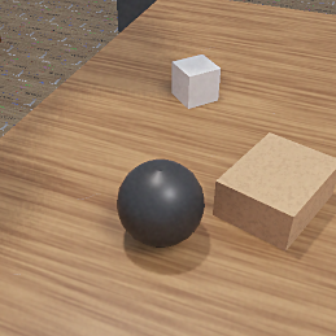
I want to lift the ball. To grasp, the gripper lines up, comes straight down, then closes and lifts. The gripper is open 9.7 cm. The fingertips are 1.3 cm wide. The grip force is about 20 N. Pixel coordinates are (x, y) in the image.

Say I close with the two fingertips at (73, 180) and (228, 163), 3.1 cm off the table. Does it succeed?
No.
